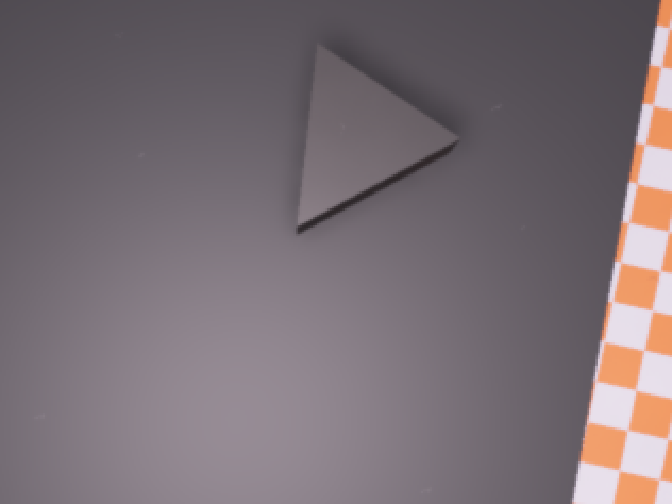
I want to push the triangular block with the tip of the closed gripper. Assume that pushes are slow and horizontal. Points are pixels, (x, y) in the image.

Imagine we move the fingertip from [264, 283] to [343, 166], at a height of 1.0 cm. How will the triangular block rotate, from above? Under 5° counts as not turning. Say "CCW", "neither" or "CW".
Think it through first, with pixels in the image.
In the image, it goes mostly up.
The center of mass is at [356, 143]. Projected to the push's height, it's at [355, 147].
The push's line passes through the center of mass.
Pushing up, through the center of mass, slides it with almost no turn.
Answer: neither
